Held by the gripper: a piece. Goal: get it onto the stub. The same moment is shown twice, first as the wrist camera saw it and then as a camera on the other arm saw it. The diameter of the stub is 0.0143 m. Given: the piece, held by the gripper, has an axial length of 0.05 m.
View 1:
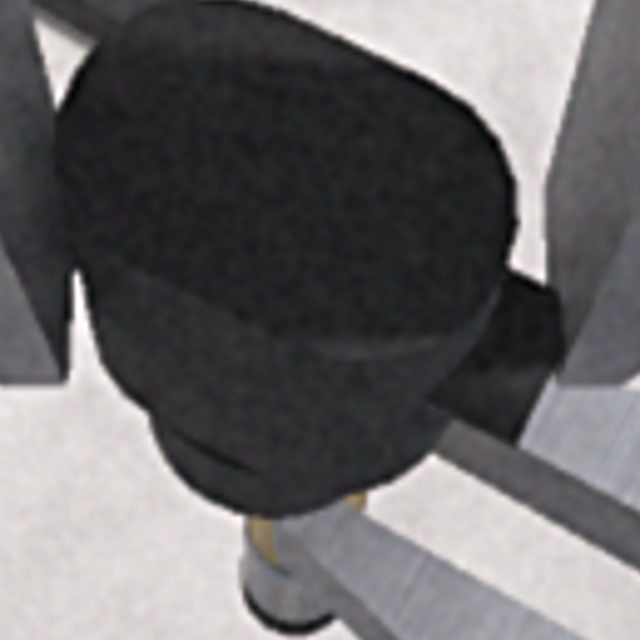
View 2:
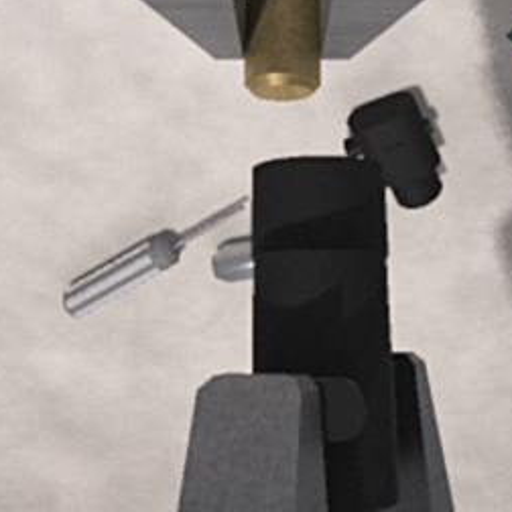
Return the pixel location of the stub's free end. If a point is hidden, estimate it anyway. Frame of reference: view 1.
(321, 394)
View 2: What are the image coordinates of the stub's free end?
(282, 93)
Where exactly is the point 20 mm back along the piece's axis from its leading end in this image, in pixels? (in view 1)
(277, 320)
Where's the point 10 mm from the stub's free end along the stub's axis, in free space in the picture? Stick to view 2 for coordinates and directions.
(282, 147)
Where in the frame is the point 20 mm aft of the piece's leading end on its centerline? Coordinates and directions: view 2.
(320, 285)
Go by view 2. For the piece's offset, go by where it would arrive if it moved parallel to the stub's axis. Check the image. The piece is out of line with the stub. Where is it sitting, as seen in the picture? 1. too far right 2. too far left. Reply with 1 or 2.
1
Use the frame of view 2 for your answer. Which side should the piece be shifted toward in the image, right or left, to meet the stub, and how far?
Left, 6.4 mm
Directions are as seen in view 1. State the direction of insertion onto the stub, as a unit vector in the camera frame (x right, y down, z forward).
[-0.04, 0.39, 0.92]
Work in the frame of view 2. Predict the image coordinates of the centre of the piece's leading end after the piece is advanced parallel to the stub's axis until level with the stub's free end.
(316, 96)
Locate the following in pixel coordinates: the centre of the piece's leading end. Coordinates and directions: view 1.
(273, 394)
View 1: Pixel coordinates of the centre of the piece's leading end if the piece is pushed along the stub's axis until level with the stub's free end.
(270, 436)
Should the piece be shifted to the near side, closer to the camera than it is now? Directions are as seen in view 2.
Yes
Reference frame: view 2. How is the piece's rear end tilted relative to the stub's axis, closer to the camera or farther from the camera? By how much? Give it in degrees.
0°
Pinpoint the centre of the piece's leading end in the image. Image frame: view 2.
(317, 168)
